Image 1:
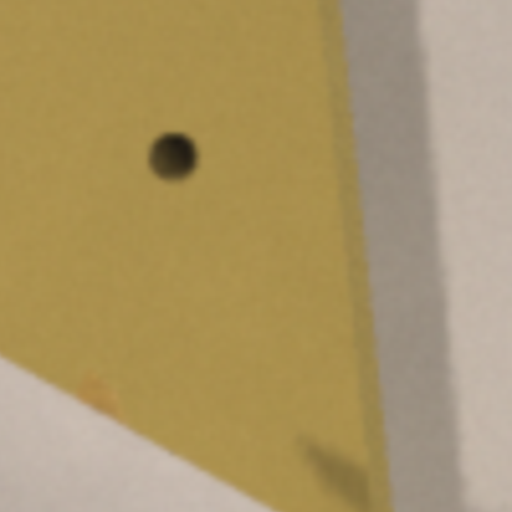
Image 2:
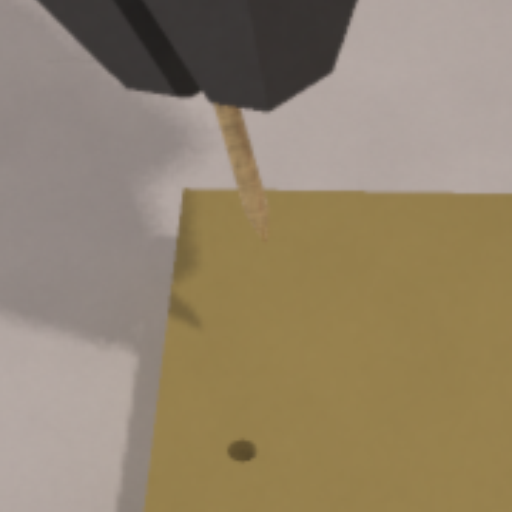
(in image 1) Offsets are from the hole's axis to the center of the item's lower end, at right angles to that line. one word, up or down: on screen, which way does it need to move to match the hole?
up
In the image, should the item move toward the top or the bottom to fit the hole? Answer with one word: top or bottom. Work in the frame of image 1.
top
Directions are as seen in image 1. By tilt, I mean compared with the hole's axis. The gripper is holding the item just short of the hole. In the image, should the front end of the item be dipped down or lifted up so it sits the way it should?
down
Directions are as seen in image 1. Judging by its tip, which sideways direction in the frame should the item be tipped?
Right
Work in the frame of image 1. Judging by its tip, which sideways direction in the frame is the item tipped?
Left
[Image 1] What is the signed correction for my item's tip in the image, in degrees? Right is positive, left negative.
17°
